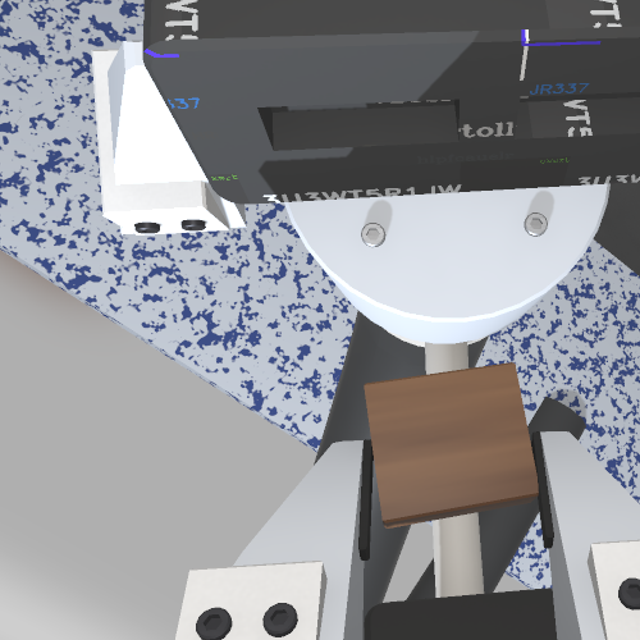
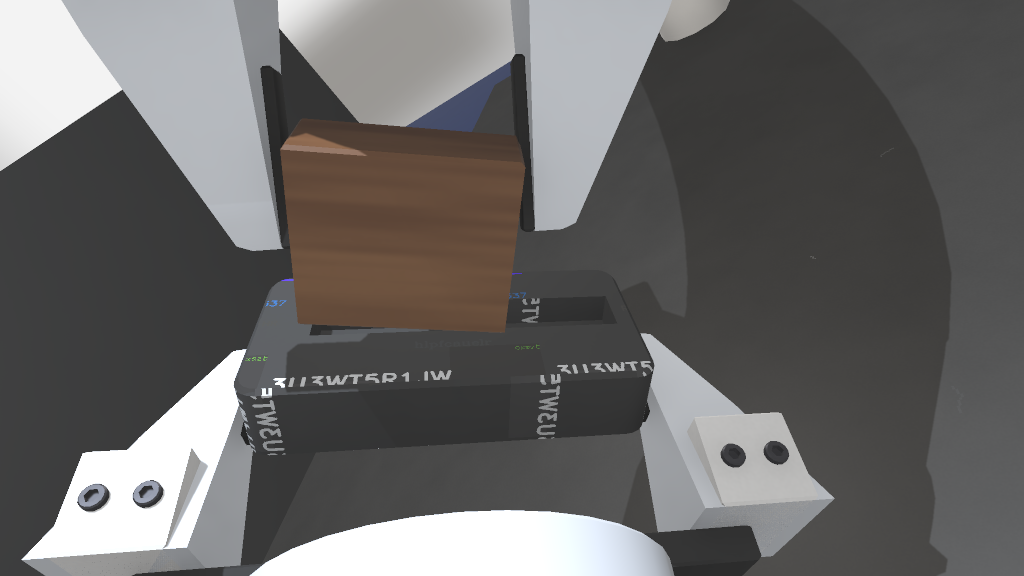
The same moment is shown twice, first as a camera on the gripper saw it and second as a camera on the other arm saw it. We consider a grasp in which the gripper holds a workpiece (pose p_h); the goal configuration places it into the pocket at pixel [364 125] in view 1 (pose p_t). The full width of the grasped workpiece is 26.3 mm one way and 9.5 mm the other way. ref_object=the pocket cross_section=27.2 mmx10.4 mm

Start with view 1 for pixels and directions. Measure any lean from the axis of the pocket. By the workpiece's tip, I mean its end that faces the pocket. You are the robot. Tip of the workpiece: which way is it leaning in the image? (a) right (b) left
b
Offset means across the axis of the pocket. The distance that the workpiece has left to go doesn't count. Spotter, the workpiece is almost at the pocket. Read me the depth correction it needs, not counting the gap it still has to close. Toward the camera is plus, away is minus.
+37 mm
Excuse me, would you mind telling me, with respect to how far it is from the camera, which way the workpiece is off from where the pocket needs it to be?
Too far from the camera
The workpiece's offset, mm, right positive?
9 mm
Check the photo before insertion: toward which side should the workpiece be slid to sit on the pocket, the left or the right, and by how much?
The left, 9 mm
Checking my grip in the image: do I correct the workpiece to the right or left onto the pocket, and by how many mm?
Left, 9 mm
